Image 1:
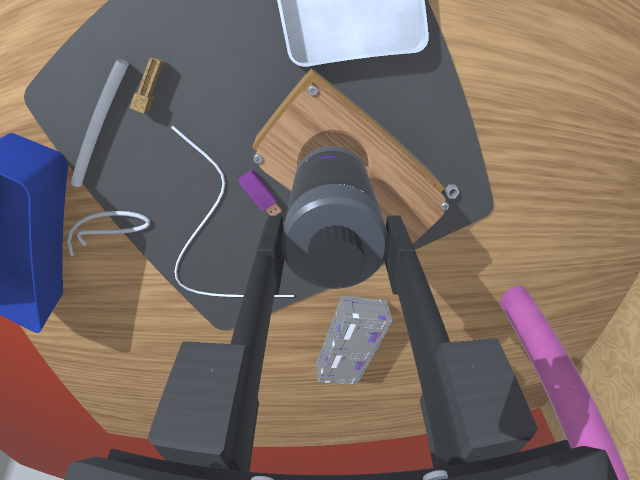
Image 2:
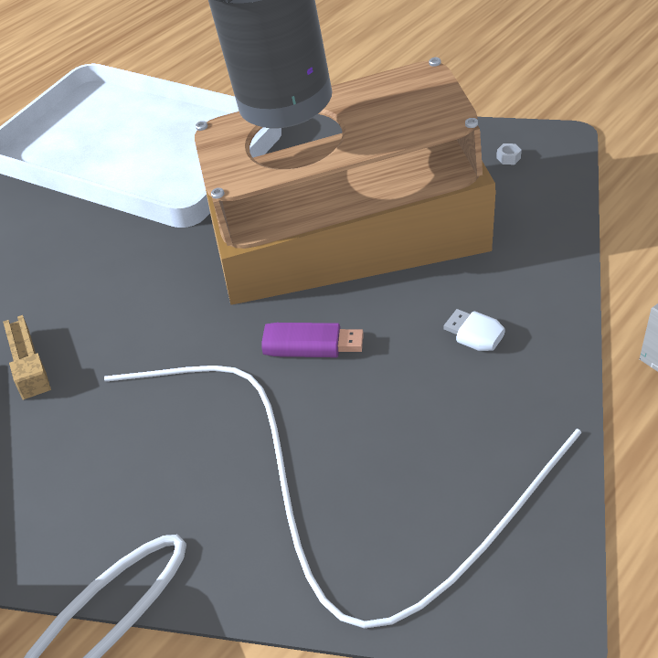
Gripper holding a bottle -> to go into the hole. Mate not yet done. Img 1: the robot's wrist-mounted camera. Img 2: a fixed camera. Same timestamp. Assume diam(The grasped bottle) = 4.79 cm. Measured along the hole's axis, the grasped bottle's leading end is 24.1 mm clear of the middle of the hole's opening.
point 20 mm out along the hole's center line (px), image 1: (335, 175)
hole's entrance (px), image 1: (334, 166)
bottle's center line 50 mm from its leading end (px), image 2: (264, 11)
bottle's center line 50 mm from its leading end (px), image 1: (333, 214)
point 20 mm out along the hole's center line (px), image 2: (287, 105)

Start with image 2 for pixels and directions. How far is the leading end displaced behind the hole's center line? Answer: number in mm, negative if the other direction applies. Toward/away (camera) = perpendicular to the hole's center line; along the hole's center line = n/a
-3.3

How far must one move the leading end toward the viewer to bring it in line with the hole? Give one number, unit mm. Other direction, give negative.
-3.3
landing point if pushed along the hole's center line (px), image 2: (294, 141)
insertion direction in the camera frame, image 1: [0.00, -0.52, 0.85]

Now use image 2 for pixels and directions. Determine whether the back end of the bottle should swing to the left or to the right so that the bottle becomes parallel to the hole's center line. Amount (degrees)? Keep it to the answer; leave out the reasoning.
0.0 deg
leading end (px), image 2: (285, 102)
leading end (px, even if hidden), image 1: (331, 180)
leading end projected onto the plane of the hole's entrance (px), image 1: (330, 168)
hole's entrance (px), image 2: (295, 137)
